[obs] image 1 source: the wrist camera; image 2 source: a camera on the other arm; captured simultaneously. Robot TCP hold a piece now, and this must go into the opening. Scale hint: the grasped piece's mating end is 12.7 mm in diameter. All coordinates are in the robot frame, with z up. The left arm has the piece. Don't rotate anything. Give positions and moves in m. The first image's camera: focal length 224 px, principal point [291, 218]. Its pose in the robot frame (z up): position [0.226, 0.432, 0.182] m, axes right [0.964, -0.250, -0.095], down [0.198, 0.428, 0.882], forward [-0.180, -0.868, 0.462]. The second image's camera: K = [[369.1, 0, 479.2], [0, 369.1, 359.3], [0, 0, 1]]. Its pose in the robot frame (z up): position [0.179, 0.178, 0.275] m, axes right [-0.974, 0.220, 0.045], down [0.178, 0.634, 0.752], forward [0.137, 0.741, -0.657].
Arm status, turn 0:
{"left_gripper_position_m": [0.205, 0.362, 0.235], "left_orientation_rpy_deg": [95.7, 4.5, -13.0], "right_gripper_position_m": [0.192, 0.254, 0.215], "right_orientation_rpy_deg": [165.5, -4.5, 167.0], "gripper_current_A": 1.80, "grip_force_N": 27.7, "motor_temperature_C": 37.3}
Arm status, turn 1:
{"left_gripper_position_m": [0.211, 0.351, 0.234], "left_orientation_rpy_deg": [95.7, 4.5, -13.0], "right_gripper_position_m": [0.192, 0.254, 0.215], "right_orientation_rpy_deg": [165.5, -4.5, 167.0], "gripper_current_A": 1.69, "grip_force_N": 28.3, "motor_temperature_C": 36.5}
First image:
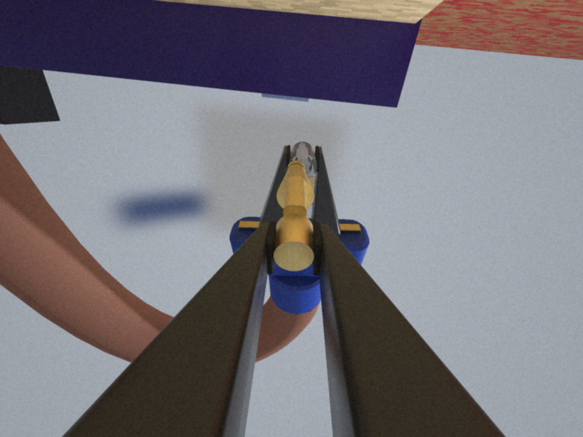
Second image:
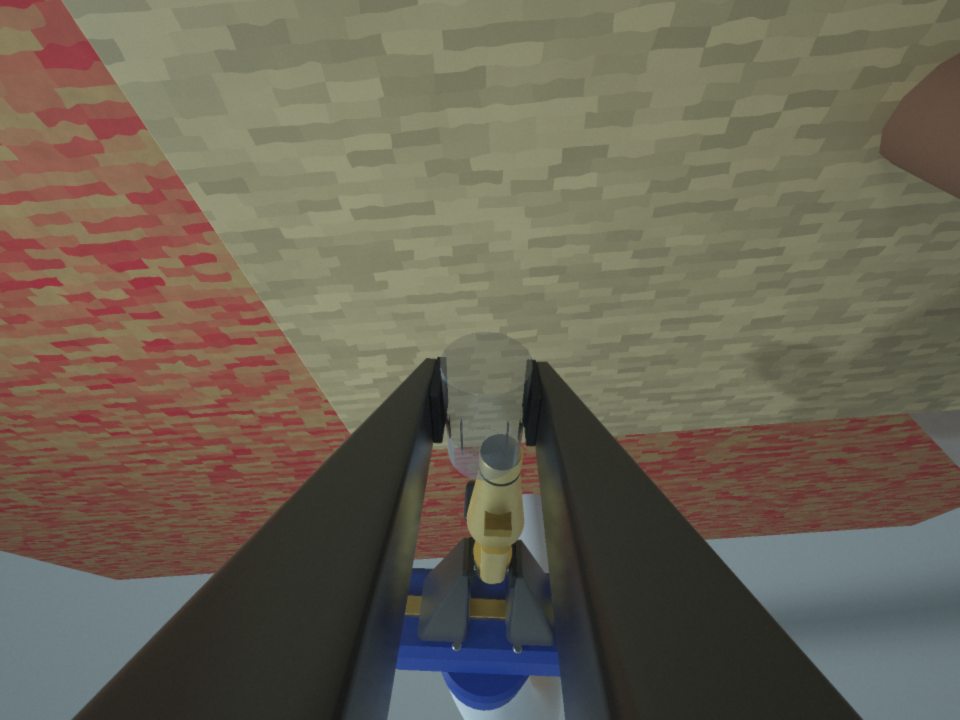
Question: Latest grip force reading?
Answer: 28.3 N

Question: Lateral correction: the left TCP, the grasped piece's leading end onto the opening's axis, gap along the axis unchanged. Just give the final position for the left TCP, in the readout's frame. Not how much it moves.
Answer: [0.216, 0.350, 0.234]

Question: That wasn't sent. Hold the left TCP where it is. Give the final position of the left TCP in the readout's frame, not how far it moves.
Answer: [0.211, 0.351, 0.234]
